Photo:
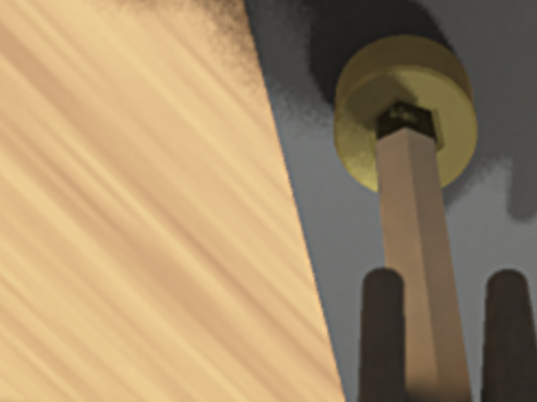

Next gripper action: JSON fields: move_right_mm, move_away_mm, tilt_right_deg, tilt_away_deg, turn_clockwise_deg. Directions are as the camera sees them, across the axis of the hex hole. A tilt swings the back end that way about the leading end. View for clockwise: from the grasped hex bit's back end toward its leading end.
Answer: {"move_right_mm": 0.1, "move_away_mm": -0.1, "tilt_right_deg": -4, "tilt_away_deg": -16, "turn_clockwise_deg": -13}
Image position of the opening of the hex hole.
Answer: [405, 134]
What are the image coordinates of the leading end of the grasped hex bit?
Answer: [404, 150]
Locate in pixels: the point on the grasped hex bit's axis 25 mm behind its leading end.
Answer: [429, 351]
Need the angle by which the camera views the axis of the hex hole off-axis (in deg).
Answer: 24.2°
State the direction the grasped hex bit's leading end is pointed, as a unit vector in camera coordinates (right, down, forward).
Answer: [-0.10, -0.62, 0.78]
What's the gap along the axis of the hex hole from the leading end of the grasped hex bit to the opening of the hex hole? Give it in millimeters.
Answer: 4 mm
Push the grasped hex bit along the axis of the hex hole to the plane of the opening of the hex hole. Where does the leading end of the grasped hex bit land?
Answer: [404, 135]
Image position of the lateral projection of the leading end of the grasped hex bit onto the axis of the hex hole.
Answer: [405, 149]
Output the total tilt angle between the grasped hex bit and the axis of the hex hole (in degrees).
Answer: 16.7°
